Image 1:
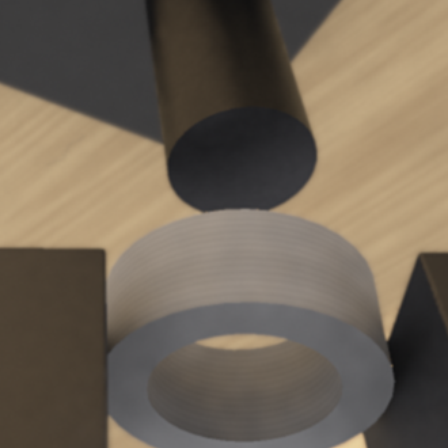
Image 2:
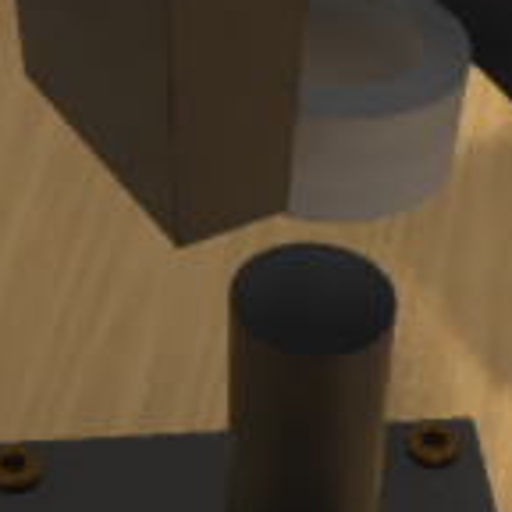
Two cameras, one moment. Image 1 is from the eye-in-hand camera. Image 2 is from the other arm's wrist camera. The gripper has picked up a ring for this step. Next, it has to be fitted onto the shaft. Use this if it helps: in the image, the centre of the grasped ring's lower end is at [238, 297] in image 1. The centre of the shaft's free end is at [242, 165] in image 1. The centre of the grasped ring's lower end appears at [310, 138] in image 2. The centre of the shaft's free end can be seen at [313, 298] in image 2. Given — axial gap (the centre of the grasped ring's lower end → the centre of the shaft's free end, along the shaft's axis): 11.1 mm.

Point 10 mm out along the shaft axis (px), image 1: [262, 256]
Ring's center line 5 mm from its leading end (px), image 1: [241, 353]
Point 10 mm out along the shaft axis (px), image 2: [319, 186]
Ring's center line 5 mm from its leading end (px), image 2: [318, 74]
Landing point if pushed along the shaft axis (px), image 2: [304, 264]
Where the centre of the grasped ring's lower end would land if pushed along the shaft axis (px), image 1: [219, 194]

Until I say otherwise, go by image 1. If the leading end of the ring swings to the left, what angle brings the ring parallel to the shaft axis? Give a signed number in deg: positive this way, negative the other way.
6

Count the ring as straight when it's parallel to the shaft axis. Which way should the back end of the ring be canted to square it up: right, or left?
It should be canted right.

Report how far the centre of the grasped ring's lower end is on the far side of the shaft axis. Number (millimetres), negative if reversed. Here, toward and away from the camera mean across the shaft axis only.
3

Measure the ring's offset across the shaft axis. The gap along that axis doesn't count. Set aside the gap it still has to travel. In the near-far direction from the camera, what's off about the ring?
It's too far from the camera.

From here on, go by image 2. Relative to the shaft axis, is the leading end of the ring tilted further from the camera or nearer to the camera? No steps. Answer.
Nearer

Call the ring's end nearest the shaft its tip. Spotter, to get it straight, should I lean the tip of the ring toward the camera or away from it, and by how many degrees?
Away from the camera, 5°
